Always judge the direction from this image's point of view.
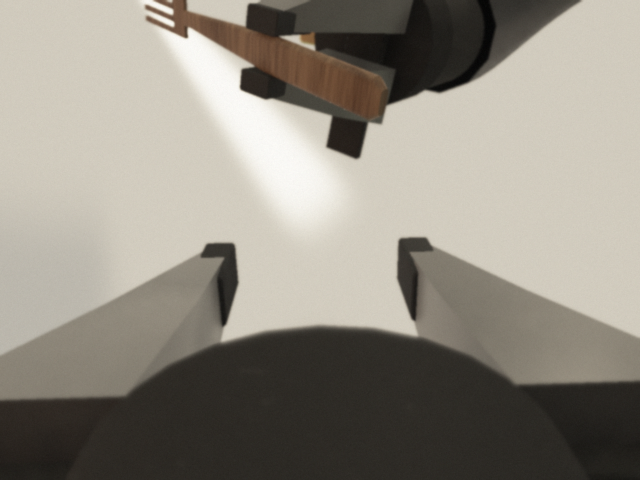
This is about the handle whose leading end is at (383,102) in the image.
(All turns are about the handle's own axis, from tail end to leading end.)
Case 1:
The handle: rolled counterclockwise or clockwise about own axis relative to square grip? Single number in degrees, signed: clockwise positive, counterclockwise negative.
-6
